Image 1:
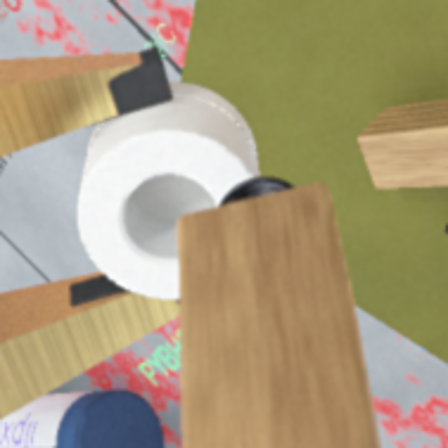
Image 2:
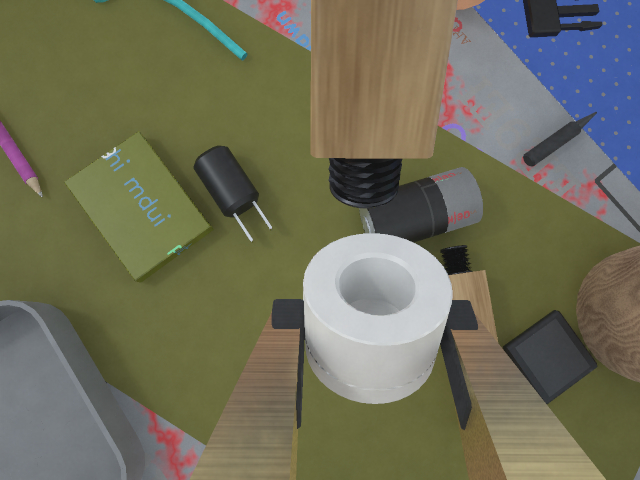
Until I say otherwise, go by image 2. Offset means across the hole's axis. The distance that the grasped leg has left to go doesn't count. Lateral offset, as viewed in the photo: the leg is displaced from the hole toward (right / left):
Left
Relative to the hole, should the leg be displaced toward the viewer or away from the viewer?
Toward the viewer
